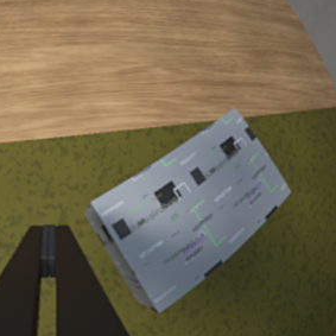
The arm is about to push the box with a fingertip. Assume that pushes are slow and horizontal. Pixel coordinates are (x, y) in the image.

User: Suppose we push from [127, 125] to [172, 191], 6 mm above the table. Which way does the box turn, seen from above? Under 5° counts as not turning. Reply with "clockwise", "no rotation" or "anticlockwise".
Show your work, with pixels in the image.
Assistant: In the image, it goes mostly down.
The center of mass is at [193, 205]. Projected to the push's height, it's at [184, 209].
The push's line passes through the center of mass.
Pushing down, through the center of mass, slides it with almost no turn.
Answer: no rotation
